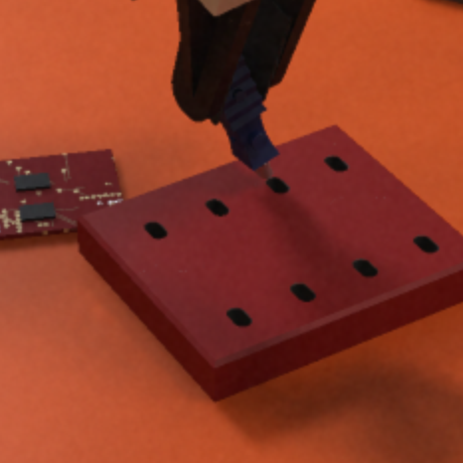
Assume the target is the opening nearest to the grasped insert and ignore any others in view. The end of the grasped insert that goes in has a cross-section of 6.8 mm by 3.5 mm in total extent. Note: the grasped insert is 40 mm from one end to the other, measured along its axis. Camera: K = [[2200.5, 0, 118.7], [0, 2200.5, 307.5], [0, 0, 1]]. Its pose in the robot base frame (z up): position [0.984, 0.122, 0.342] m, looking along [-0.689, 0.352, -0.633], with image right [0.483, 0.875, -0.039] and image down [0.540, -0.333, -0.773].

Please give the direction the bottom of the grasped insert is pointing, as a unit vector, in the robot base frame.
[0.20, 0.29, -0.93]
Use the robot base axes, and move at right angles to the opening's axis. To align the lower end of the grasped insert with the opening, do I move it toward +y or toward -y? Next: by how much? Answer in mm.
2.4 mm +y
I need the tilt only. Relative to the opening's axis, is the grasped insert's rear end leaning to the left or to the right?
left
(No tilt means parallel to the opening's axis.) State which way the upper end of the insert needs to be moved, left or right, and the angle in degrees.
Right, 21 degrees
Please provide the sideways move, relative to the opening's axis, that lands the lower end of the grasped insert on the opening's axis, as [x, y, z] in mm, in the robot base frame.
[2.6, 2.4, 0.0]
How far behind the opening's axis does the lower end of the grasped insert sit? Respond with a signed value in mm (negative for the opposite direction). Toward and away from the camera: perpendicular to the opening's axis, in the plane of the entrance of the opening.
+0.9
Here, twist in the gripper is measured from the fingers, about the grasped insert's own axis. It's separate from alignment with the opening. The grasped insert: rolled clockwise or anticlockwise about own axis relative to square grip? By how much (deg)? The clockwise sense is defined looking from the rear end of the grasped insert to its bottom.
Unclear from this view: somewhere between 20 degrees clockwise and 11 degrees anticlockwise. A closer look or another angle would help.
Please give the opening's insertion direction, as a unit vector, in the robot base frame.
[0.00, 0.00, -1.00]
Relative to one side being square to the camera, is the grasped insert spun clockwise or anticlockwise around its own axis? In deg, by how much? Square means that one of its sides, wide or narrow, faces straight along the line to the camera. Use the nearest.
Unclear from this view: probably between 12 degrees clockwise and 19 degrees anticlockwise. A closer look or another angle would help.
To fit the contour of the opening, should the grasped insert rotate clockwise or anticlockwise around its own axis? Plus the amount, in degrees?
Unclear from this view: probably between 24 degrees clockwise and 7 degrees anticlockwise. A closer look or another angle would help.
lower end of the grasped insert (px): [264, 173]
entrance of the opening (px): [277, 185]
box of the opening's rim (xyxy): [266, 177, 289, 193]
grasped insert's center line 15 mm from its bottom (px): [244, 129]
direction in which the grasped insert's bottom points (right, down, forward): [0.39, 0.73, 0.56]
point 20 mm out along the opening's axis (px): [278, 123]
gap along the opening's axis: 3.3 mm
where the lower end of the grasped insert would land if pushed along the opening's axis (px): [264, 183]
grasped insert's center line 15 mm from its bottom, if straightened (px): [264, 126]
